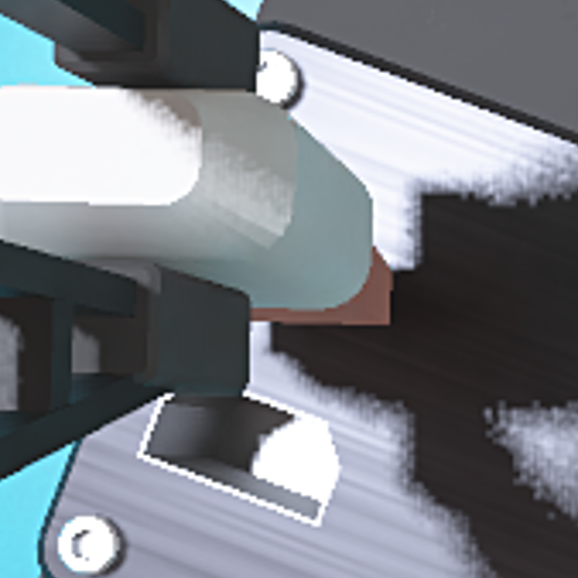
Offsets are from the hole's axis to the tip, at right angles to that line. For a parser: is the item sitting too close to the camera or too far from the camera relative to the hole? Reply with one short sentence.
It is too close to the camera.
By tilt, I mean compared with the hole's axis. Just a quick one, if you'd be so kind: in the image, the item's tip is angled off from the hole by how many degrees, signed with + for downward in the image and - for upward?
+5°
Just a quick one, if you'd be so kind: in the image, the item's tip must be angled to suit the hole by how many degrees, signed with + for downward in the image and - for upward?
-5°
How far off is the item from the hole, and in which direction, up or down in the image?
15 mm up
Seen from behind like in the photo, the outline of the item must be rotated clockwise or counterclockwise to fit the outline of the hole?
clockwise
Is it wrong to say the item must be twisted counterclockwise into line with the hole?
Yes
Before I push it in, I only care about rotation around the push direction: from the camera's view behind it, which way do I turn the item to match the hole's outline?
Clockwise
